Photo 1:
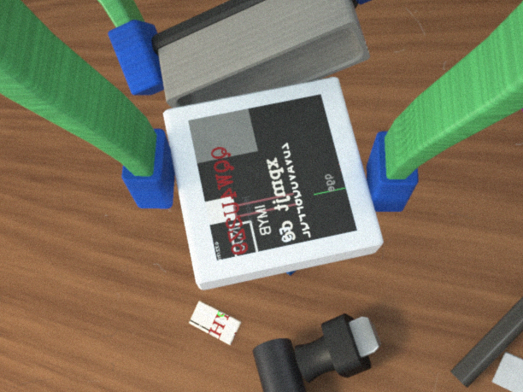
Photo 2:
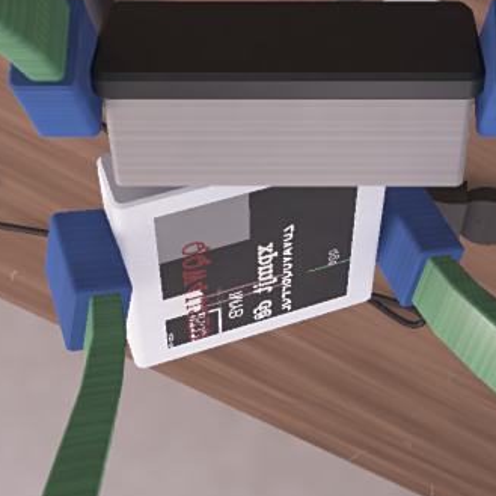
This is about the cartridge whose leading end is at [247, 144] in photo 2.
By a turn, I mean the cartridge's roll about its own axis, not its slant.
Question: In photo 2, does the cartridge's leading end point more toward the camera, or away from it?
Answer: toward
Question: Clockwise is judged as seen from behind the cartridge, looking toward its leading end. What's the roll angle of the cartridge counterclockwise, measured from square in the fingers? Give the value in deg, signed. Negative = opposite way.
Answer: -2
